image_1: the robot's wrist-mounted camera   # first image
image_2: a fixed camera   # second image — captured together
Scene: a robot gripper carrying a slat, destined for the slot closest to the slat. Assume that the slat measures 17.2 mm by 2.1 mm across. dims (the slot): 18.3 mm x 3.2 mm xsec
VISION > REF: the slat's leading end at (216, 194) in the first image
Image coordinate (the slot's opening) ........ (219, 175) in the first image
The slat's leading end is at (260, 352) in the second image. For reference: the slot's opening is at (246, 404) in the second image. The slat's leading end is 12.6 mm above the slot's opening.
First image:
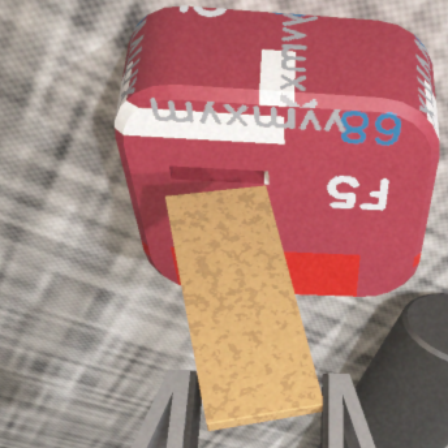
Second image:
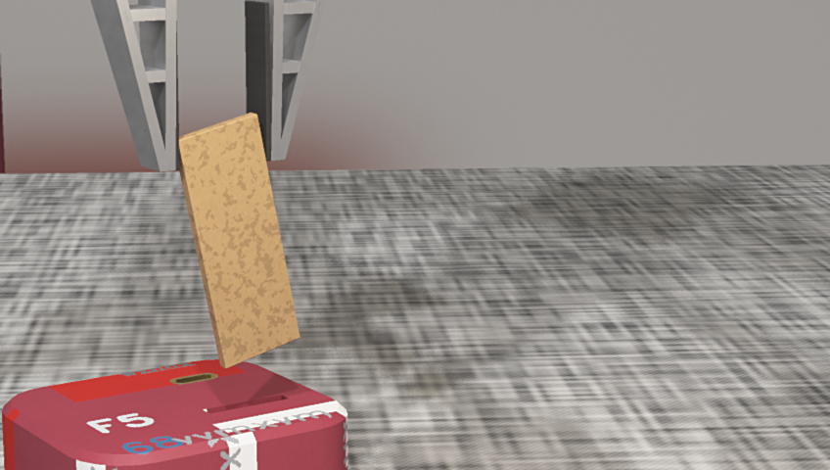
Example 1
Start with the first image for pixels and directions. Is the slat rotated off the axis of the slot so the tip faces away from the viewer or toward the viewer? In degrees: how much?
4 deg away
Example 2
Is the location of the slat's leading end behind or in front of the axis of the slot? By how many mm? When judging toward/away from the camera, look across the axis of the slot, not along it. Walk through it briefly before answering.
The first image: tip at (216, 194), slot at (219, 175)
The second image: tip at (260, 352), slot at (246, 404)
Let g be the gap along the axis, d the offset away from the first image's camera, and s the offset to the right in the first image
s ≈ -0.3 mm
In the first image it looks 3.3 mm out along the axis: 0.69 g + 0.72 d = 3.3
In the second image it looks 10.1 mm out along the axis: 0.96 g + 0.27 d - 0.1 s = 10.1
Solving: g = 12.6 mm, d = -7.5 mm
Final answer: 7.5 mm in front
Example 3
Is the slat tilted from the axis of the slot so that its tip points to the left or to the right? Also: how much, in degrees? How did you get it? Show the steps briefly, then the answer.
Tip at (216, 194)
30 mm back along its center line: (246, 328)
If it were straight, that would be at (204, 336)
The difference has a component of 41.5 px to the right
At about 6.56 px/mm, that's 41.5 / 6.56 = 6.3 mm
Its back end leans asin(6.3 / 30) = 12° that way, so its tip points to the left
Final answer: 12 deg left
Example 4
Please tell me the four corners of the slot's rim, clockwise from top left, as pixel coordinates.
(169, 165), (268, 171), (269, 184), (171, 179)
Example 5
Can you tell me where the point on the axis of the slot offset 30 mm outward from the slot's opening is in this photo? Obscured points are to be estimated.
(208, 301)
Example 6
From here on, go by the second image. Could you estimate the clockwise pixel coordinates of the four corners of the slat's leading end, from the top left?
(220, 366), (294, 335), (300, 338), (226, 369)
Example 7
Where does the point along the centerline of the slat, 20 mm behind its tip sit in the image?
(241, 258)
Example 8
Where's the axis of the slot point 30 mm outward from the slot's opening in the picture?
(244, 258)
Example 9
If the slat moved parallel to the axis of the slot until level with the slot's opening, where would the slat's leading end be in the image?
(261, 414)
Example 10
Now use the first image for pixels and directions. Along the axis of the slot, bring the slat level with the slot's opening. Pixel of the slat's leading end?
(221, 143)
